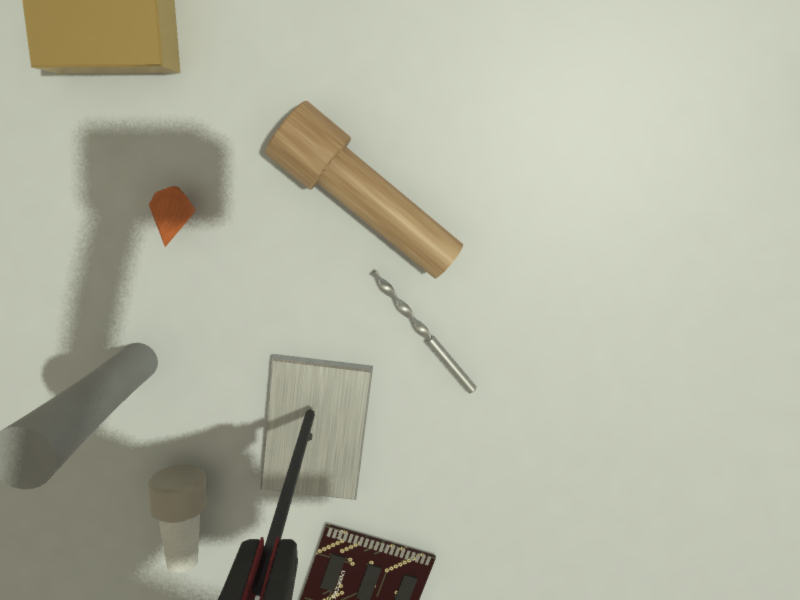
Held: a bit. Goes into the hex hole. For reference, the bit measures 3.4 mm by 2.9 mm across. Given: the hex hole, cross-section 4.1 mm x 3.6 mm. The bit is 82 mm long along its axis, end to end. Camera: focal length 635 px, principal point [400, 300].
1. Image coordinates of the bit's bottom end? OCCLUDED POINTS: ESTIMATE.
[310, 413]
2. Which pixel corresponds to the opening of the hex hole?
[307, 436]
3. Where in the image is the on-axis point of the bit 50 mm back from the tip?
[285, 500]
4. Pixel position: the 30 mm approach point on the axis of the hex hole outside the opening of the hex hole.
[294, 480]
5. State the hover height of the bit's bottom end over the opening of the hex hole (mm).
3.7 mm
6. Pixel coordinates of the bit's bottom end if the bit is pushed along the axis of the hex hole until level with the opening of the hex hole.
[311, 409]
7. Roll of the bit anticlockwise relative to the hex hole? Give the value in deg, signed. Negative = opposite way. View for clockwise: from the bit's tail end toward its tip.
7
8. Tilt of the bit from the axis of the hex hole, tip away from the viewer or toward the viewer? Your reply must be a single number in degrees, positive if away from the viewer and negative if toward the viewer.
-3
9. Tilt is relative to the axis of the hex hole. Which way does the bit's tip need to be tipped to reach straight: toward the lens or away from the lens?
Away from the lens, by 3°.
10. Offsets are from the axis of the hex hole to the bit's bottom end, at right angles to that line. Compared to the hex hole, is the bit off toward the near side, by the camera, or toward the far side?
Toward the near side, 10.2 mm.
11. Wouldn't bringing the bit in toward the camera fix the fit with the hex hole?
No
